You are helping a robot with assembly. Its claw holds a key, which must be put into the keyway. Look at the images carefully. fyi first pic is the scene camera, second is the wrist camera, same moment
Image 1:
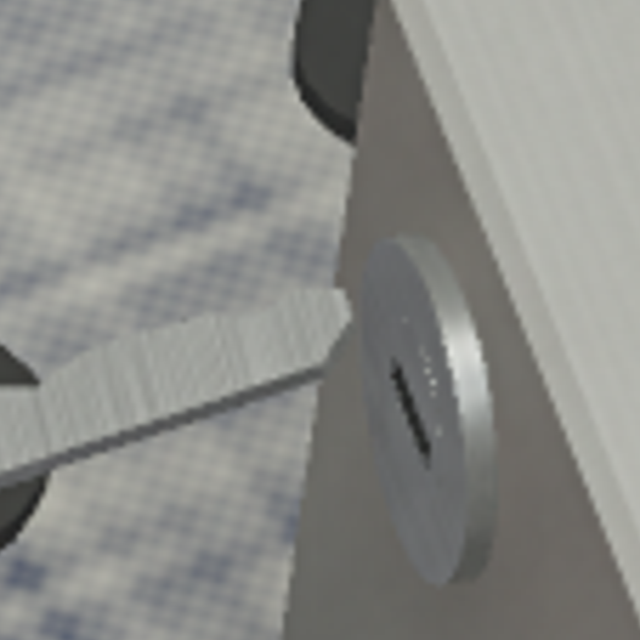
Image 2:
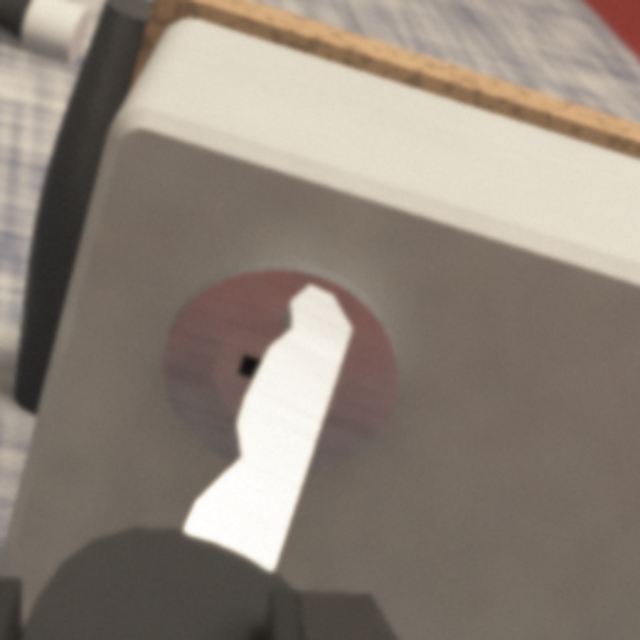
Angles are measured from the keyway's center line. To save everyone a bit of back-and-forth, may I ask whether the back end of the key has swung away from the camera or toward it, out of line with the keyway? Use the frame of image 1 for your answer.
Away
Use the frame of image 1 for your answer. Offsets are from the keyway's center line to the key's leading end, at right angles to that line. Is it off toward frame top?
Yes
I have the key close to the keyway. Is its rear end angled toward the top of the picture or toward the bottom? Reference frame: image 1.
Bottom
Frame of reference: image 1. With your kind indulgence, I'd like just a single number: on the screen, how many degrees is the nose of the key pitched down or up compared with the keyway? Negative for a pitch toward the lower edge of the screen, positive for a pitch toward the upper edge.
+9°
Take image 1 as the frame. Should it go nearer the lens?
No
